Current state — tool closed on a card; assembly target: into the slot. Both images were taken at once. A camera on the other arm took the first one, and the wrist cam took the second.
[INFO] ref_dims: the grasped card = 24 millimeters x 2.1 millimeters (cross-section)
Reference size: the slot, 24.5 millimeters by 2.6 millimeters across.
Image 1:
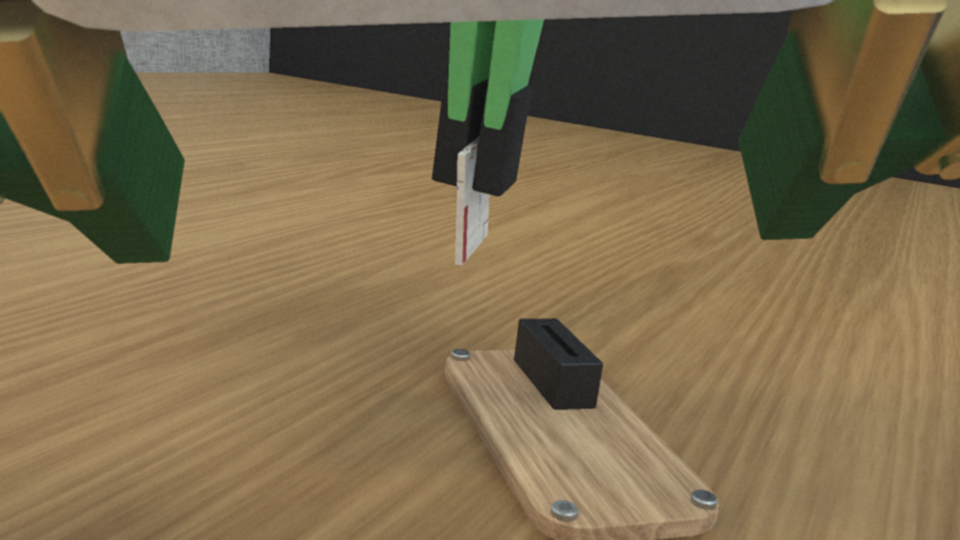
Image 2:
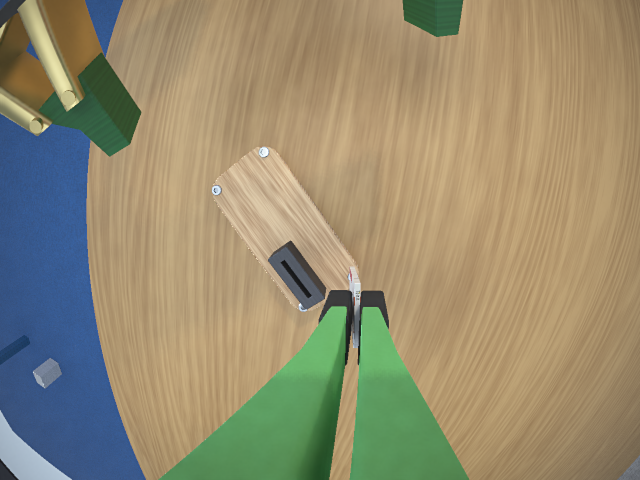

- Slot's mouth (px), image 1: [559, 339]
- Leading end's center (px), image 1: [472, 249]
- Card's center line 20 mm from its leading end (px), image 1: [474, 183]
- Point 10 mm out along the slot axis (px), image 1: [563, 307]
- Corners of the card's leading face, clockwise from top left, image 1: [481, 234], [487, 235], [462, 265], [455, 264]
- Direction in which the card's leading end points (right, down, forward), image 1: [-0.04, 0.91, 0.42]
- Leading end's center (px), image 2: [351, 292]
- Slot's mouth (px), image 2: [296, 279]
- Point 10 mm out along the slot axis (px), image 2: [293, 287]
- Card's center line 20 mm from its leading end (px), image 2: [354, 306]
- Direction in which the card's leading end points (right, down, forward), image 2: [0.05, -0.09, 1.00]
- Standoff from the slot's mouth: 22.8 mm
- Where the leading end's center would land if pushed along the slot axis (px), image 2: [350, 275]
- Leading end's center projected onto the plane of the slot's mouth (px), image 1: [464, 322]

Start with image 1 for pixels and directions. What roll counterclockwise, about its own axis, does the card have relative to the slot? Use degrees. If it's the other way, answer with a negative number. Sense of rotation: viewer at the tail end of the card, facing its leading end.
-34

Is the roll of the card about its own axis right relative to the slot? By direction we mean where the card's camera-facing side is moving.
No

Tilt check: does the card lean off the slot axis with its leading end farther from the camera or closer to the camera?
Farther

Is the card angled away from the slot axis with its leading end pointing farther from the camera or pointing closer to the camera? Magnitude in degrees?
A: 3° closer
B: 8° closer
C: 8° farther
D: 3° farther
C

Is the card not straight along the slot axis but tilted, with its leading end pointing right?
Yes

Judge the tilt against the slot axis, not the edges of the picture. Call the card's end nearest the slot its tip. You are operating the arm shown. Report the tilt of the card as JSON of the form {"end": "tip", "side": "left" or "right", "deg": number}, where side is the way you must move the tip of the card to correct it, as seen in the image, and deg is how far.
{"end": "tip", "side": "left", "deg": 3}

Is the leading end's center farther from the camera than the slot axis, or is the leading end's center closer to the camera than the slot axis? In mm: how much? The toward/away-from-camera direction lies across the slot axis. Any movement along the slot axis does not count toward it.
3.5 mm farther

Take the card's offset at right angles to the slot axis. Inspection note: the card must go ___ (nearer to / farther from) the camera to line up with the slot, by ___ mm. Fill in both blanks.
Nearer to, 3.5 mm

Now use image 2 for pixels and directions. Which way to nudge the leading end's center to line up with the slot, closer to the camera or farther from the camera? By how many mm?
7.8 mm farther

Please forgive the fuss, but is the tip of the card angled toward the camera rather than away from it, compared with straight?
No

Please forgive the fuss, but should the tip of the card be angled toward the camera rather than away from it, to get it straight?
Yes
